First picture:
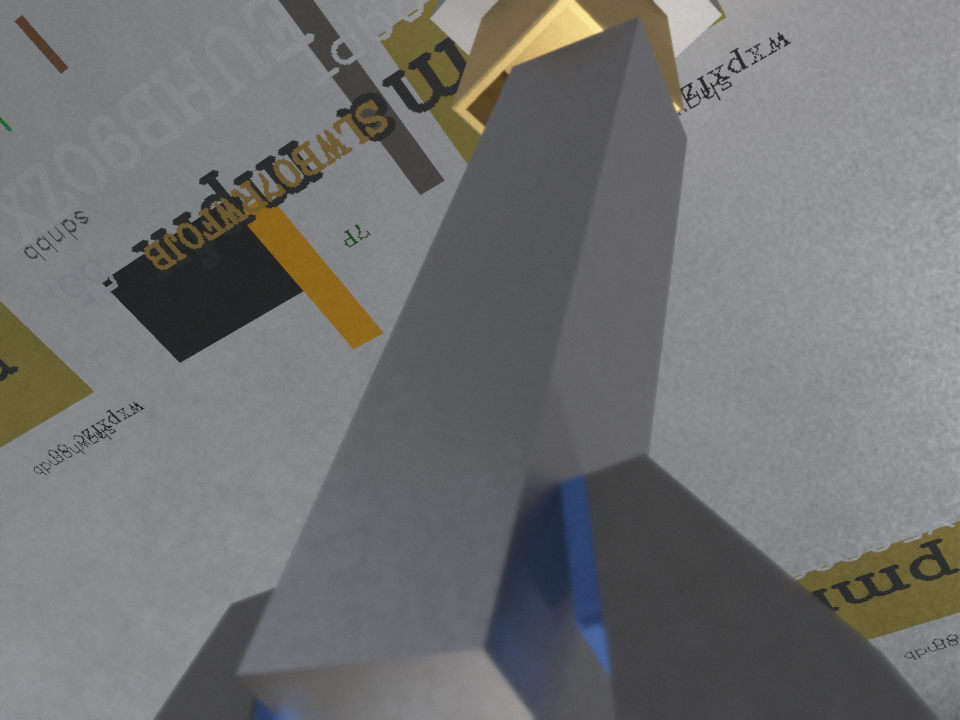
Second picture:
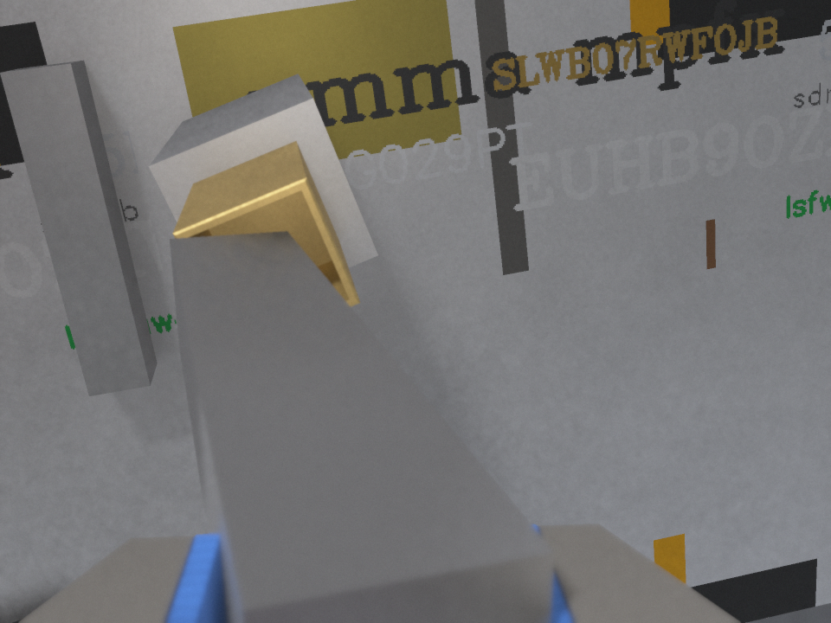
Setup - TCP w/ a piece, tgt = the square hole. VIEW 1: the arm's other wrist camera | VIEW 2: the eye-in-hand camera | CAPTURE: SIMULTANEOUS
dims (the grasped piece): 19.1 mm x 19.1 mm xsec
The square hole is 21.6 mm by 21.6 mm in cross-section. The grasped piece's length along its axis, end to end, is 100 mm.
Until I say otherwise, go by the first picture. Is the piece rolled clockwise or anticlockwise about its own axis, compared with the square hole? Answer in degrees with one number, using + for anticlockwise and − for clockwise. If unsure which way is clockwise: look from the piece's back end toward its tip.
-21
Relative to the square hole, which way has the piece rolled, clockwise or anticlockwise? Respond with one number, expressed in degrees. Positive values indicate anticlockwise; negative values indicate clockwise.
-21
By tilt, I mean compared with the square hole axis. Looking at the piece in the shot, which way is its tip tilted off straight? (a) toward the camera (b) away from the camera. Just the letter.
a
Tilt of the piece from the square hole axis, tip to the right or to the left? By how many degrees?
right, 7°
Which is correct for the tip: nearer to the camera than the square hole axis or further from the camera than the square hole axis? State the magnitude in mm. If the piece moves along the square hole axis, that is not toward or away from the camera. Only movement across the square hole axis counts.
nearer, 4 mm
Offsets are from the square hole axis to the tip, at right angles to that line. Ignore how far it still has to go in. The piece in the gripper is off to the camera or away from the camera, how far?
To the camera, 4 mm.
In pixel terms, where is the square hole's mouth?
(565, 109)
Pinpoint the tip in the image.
(600, 102)
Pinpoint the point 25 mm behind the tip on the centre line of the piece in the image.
(575, 191)
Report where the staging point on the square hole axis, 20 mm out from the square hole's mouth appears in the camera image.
(561, 163)
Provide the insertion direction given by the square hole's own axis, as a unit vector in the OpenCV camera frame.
[0.11, -0.58, 0.81]
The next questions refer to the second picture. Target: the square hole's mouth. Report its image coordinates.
(269, 269)
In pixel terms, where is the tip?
(233, 290)
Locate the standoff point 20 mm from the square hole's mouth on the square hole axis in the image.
(270, 305)
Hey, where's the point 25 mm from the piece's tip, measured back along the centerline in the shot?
(252, 337)
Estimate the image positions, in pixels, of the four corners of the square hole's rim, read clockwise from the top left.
(184, 238), (301, 190), (349, 299), (238, 345)
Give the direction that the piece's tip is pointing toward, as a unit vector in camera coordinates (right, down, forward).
[-0.29, -0.29, 0.91]
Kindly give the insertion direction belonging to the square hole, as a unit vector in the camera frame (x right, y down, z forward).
[-0.16, -0.33, 0.93]
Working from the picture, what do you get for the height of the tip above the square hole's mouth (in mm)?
7 mm
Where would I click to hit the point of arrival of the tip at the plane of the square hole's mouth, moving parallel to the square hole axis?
(234, 278)
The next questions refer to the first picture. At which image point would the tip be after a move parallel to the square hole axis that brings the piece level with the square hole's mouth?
(600, 85)
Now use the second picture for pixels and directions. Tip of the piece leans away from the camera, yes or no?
Yes
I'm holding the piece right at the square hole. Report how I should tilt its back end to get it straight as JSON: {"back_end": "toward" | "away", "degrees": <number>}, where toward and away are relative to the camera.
{"back_end": "away", "degrees": 2}
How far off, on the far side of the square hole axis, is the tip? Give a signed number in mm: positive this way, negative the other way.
2
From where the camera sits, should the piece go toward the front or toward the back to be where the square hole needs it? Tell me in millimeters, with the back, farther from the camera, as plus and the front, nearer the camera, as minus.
-2 mm
